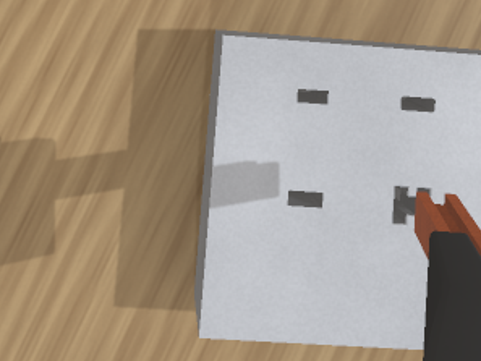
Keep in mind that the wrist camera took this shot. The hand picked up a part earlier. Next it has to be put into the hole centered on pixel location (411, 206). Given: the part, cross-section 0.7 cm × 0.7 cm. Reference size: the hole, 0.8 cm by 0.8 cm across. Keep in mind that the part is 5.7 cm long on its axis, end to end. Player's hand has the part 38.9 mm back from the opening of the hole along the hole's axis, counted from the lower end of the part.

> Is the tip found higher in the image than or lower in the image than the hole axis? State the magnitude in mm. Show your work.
Tip at (434, 211), hole at (411, 206)
Gap along the axis ≈ 38.9 mm
Pushed straight in, it lands at (381, 169)
Its miss has a component of 37.4 px up in the image
Scale that way ≈ 4.59 px/mm
Offset = 37.4 / 4.59 = 8.1 mm
Final answer: higher, 8.1 mm
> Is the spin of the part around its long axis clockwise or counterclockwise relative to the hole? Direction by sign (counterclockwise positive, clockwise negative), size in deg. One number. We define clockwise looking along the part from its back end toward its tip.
2
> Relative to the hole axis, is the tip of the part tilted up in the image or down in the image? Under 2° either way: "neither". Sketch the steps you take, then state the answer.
Tip at (434, 211)
10 mm back along its center line: (445, 230)
If it were straight, that would be at (452, 226)
The difference has a component of 4.2 px down in the image
At about 6.08 px/mm, that's 4.2 / 6.08 = 0.7 mm
Its back end leans asin(0.7 / 10) = 4° that way, so its tip points up in the image
Final answer: up
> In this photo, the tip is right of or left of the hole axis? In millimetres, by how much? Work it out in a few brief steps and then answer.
Tip at (434, 211), hole at (411, 206)
Gap along the axis ≈ 38.9 mm
Pushed straight in, it lands at (381, 169)
Its miss has a component of 29.2 px left
Scale that way ≈ 4.44 px/mm
Offset = 29.2 / 4.44 = 6.6 mm
Final answer: left, 6.6 mm
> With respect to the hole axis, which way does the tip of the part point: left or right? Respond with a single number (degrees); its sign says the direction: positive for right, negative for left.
7
